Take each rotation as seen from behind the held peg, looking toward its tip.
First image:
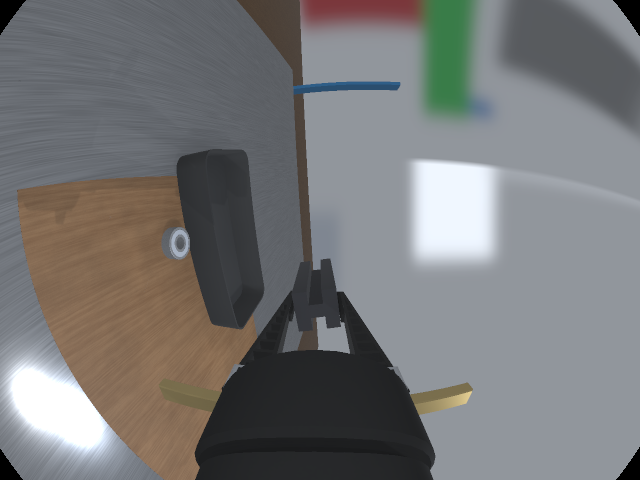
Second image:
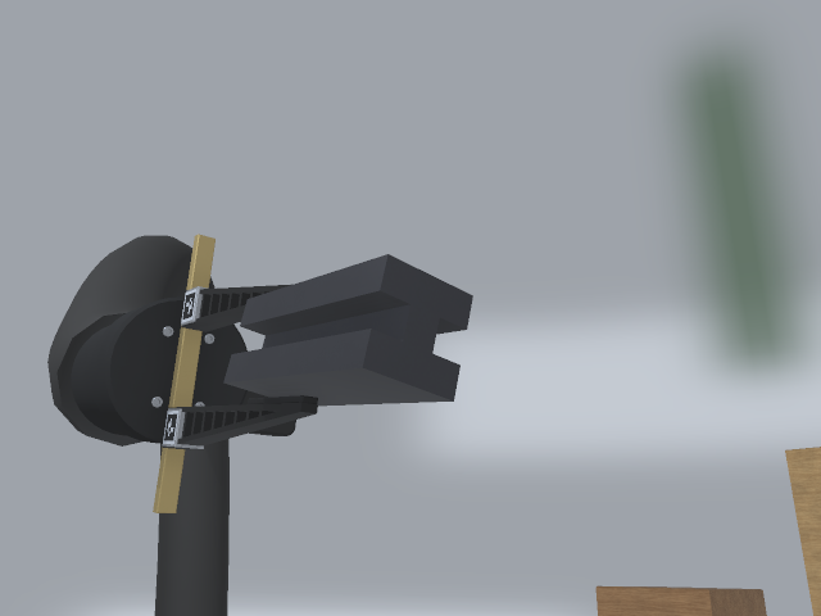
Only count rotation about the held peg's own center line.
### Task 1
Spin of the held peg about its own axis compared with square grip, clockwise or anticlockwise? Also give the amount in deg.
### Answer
anticlockwise, 8.7°
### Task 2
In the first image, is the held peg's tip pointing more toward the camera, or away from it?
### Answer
away
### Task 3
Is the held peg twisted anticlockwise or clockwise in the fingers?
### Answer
anticlockwise
